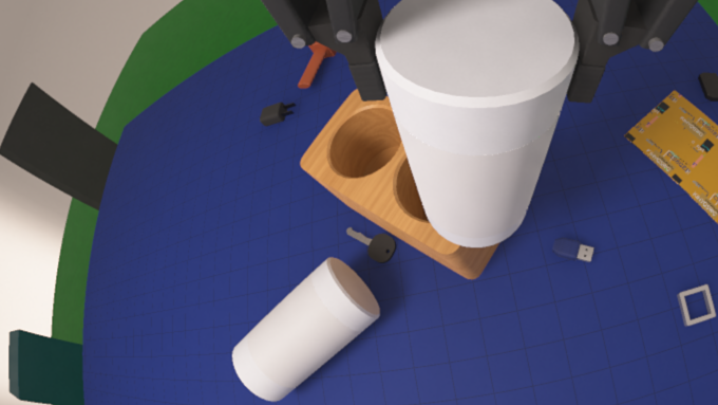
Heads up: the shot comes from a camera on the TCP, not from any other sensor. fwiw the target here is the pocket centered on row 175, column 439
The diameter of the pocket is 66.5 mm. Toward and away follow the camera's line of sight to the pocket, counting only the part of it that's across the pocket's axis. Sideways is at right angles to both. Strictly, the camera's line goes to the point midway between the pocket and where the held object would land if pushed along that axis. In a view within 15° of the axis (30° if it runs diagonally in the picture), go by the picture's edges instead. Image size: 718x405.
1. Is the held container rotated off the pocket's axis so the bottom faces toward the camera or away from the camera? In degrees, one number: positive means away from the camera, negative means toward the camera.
+5

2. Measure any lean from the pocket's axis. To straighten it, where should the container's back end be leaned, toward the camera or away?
It should be leaned away from the camera.

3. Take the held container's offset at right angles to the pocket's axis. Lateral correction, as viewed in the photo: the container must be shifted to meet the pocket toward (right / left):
Left

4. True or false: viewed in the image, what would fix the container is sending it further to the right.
False

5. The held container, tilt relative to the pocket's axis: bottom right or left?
left

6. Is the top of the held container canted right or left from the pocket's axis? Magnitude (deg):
9 degrees right

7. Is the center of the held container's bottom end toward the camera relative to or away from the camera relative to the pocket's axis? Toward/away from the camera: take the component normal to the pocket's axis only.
toward

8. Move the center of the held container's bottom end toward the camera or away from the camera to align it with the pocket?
away

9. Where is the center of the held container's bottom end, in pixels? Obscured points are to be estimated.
[475, 198]

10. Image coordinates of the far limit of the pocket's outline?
[422, 142]

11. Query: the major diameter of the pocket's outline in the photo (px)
94

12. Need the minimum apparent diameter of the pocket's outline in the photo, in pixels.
80

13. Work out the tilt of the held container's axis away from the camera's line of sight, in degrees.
24

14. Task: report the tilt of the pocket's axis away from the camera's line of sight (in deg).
32

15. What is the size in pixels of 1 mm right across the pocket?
1.4

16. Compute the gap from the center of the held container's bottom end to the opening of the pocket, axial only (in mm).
12.5

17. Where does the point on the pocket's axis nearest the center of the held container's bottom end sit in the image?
[434, 167]

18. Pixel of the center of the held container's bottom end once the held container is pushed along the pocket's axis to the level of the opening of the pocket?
[479, 206]

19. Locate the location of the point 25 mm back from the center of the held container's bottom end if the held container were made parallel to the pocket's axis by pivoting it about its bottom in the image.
[467, 180]
